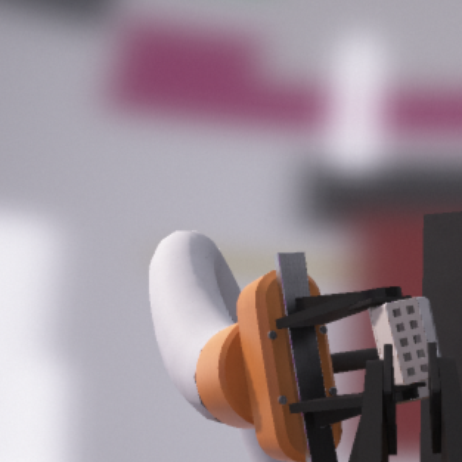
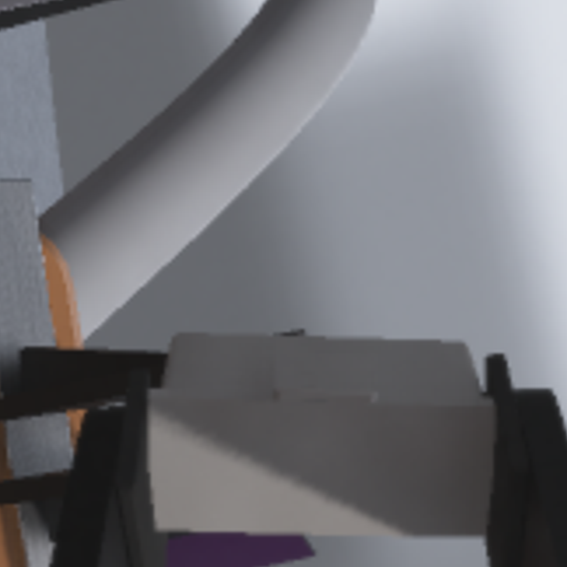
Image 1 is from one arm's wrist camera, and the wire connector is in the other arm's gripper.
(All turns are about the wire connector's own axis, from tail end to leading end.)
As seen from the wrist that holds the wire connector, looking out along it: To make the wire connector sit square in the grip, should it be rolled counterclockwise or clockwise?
counterclockwise
